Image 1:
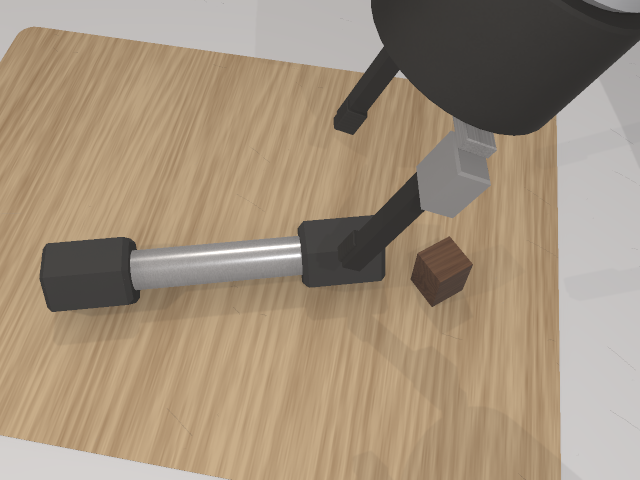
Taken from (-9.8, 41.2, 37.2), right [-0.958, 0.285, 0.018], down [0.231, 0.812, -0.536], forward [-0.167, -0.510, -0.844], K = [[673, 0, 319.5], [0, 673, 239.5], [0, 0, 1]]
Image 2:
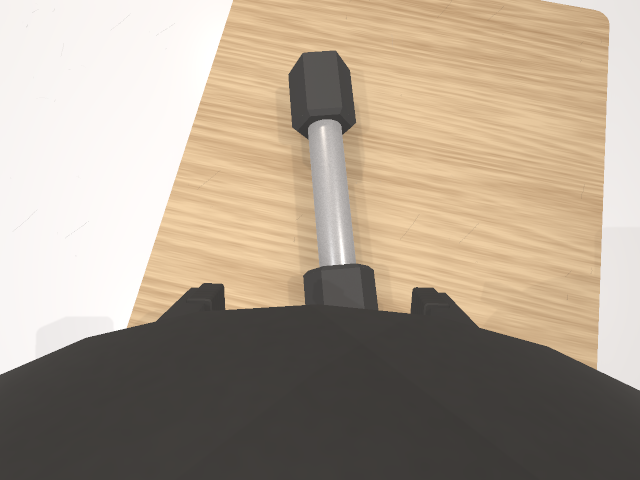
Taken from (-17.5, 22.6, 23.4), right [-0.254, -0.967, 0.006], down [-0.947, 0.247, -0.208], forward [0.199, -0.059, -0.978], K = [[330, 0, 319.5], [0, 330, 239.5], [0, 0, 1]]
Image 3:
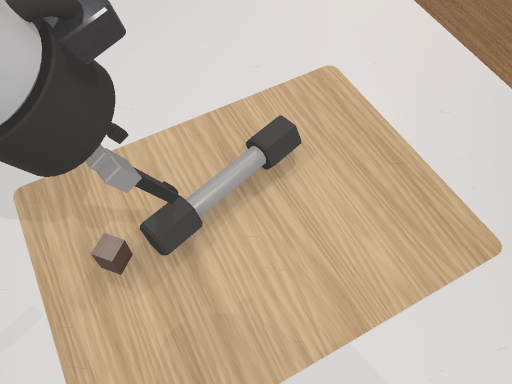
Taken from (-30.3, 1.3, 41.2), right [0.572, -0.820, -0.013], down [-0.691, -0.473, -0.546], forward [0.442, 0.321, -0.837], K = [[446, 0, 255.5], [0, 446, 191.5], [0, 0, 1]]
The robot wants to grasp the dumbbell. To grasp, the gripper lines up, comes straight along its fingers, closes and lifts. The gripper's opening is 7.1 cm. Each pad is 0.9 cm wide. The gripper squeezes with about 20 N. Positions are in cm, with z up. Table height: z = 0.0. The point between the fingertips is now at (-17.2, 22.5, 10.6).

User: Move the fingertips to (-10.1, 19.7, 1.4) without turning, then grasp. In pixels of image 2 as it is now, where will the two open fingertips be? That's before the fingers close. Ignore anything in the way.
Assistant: (280, 193) and (381, 195)

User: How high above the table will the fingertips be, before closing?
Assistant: 1.4 cm

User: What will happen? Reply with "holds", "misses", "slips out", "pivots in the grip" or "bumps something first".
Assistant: holds

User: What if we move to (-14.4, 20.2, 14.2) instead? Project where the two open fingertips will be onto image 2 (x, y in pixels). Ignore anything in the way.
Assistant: (250, 181) and (490, 186)

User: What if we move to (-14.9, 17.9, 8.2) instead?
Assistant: (324, 227) and (474, 230)

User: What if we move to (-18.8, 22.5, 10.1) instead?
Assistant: (236, 339) and (420, 342)

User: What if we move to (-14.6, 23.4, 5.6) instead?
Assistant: (224, 259) and (355, 262)

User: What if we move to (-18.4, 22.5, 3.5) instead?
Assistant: (262, 322) and (383, 325)

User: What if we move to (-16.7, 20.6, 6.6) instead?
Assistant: (281, 282) and (422, 284)

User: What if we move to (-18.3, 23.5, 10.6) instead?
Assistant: (204, 336) and (394, 339)

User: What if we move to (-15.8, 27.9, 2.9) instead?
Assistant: (167, 303) and (284, 306)
